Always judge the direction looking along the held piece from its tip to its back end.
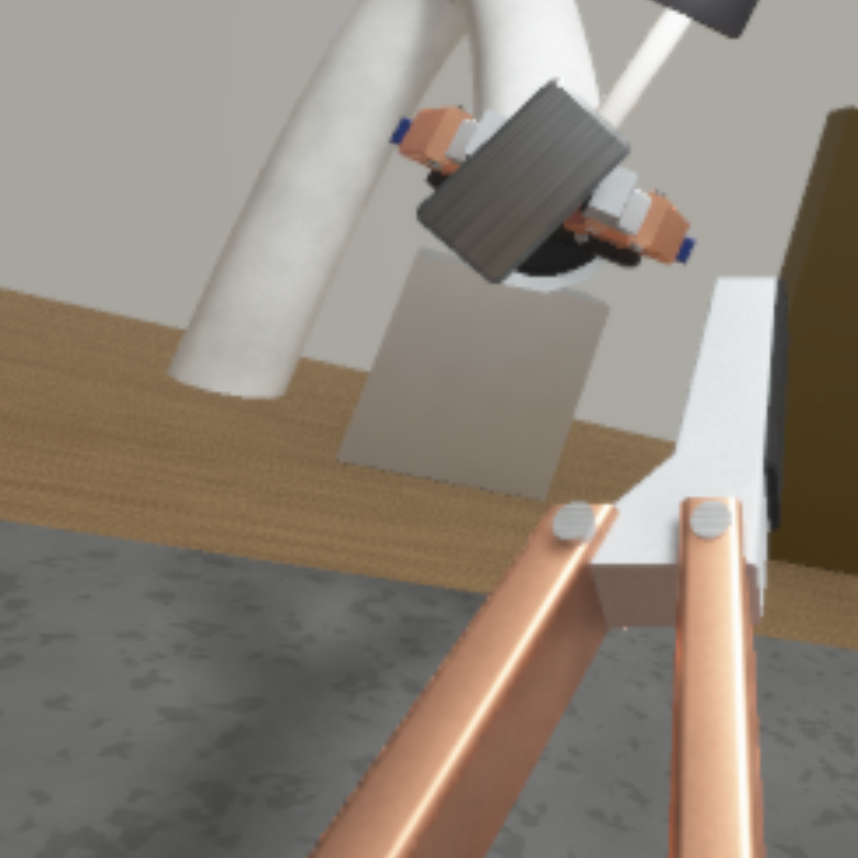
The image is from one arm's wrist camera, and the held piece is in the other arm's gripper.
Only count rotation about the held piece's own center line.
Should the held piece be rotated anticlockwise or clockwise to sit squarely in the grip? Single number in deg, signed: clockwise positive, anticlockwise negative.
-19.4
